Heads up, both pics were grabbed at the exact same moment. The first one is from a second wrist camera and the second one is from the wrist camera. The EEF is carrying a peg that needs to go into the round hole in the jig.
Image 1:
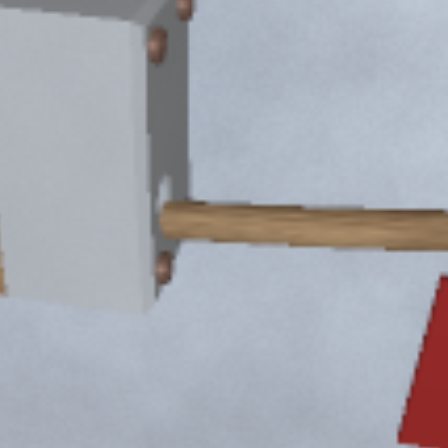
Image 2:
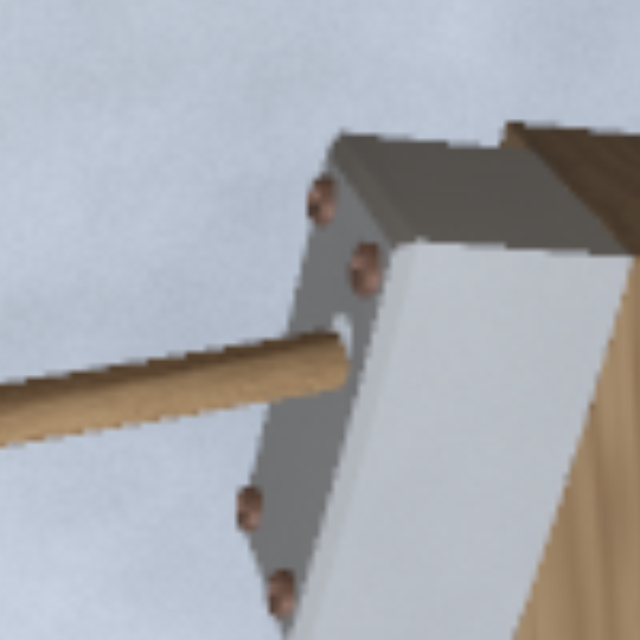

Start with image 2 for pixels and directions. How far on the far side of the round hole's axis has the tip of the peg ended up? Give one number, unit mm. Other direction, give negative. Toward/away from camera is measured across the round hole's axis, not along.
-4

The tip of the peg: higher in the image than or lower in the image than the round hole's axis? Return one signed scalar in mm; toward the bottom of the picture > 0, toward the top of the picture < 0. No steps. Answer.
1

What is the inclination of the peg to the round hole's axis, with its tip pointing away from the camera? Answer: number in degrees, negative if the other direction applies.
5

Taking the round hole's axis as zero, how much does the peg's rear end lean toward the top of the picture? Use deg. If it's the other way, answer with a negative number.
-13

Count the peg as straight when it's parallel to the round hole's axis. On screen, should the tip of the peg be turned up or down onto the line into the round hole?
down
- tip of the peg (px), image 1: [168, 219]
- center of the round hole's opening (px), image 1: [163, 197]
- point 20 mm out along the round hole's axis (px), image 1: [295, 211]
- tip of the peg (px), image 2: [335, 358]
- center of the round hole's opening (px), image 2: [338, 349]
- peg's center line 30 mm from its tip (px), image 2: [29, 410]
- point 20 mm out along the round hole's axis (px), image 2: [139, 334]
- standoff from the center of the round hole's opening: 2 mm
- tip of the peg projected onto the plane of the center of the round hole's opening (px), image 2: [352, 359]
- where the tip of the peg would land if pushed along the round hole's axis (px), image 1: [156, 218]
